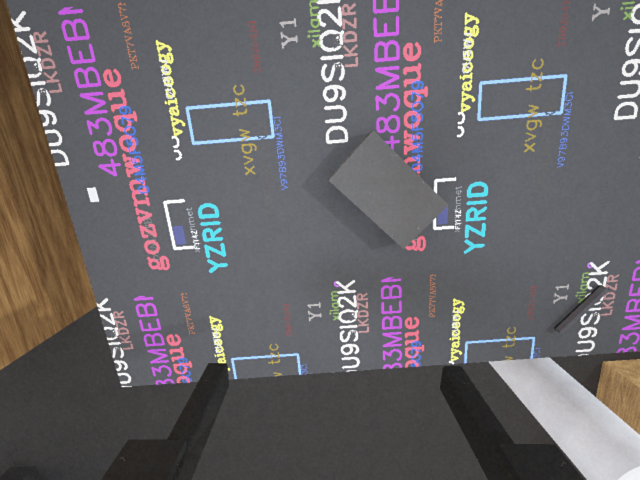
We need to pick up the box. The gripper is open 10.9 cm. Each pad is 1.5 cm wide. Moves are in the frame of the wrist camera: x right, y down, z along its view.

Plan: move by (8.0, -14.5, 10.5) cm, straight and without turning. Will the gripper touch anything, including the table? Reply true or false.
true

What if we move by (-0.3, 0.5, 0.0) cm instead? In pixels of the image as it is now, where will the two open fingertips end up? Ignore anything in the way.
(222, 384) and (435, 387)

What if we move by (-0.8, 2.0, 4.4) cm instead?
(236, 375) and (401, 377)

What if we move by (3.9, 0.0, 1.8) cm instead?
(306, 360) and (495, 363)

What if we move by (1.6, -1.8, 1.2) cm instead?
(263, 333) and (461, 336)
